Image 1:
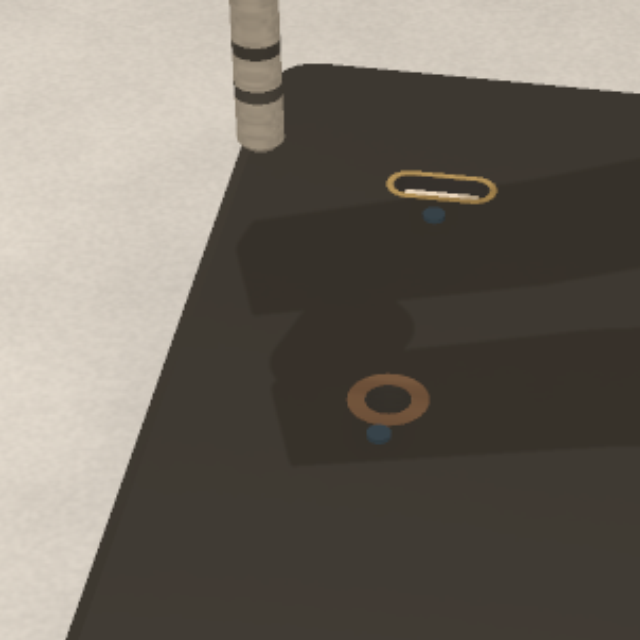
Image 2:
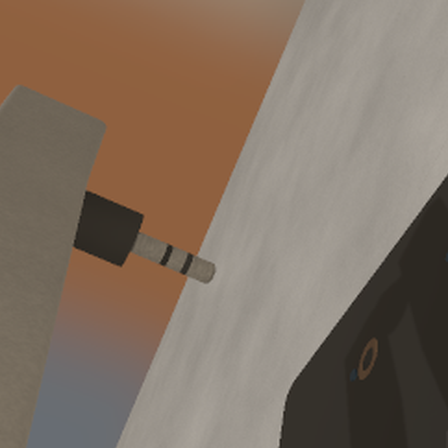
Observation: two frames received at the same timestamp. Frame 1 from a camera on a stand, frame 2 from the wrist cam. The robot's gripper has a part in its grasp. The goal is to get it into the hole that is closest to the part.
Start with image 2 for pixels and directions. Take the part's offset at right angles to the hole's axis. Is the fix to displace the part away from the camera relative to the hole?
No
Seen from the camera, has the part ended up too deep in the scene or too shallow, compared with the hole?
Too deep
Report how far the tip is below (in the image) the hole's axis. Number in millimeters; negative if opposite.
-3.8
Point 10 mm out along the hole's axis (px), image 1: (387, 300)
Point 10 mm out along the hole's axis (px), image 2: (309, 337)
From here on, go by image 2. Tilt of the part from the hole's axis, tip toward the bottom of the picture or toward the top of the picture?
Down
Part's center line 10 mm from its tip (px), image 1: (254, 20)
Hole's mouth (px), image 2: (368, 358)
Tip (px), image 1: (261, 143)
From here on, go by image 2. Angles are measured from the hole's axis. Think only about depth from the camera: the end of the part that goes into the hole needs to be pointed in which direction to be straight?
Toward the camera
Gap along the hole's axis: 26.0 mm
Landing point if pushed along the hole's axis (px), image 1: (274, 418)
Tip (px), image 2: (212, 274)
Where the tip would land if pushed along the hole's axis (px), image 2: (360, 330)
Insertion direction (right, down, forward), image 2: [0.92, 0.36, 0.15]
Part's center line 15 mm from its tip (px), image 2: (126, 238)
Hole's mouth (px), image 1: (388, 399)
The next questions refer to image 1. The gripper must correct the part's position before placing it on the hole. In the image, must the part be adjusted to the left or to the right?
To the right
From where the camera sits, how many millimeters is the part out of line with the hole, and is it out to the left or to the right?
9.3 mm, to the left
